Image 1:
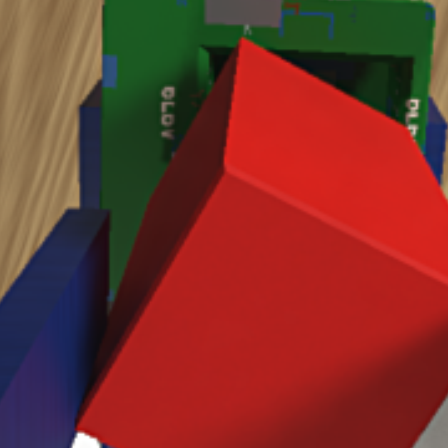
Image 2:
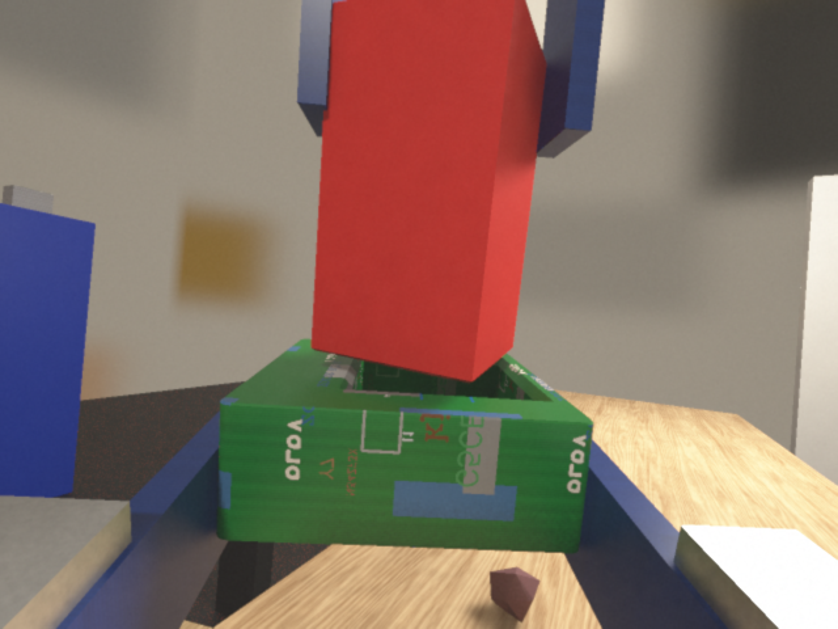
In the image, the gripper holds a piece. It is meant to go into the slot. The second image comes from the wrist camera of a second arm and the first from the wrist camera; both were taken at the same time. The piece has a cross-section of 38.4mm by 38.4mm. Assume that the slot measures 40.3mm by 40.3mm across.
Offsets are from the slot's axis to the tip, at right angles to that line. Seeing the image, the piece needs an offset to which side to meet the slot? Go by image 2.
The right

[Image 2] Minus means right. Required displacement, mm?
-4.7 mm

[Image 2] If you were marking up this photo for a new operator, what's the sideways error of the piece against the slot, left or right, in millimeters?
Left, 4.7 mm

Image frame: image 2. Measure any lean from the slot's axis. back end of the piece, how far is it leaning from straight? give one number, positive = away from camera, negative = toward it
-3°

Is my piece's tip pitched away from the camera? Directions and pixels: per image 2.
Yes.

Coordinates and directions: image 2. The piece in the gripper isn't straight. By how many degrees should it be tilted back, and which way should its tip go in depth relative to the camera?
3°, tip toward the camera
